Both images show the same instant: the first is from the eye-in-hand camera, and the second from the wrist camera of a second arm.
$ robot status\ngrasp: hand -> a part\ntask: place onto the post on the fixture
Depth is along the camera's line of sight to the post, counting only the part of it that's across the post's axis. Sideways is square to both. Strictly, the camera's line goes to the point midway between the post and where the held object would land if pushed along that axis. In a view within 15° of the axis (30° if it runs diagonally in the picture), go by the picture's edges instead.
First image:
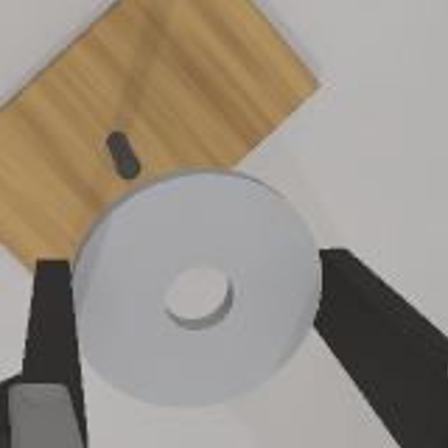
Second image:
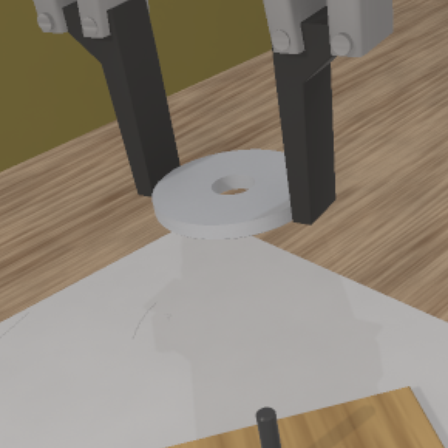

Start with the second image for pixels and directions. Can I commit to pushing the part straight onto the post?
Yes. It's lined up and straight, so push it straight on.
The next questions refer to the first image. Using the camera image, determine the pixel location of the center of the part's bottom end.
[194, 288]
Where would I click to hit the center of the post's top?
[129, 168]
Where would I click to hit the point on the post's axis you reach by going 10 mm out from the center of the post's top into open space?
[133, 178]
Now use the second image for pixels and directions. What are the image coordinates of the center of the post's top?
[265, 412]
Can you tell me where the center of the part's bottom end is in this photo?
[235, 198]
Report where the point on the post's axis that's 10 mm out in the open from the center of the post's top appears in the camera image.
[261, 390]
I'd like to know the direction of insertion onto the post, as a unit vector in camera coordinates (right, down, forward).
[0.09, 0.81, 0.58]
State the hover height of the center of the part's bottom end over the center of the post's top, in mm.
81.1 mm
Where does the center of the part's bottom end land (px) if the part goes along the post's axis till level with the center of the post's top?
[271, 414]
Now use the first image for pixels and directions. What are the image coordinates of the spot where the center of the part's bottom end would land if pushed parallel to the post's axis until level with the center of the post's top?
[137, 168]
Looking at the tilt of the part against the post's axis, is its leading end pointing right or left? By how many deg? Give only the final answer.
0°
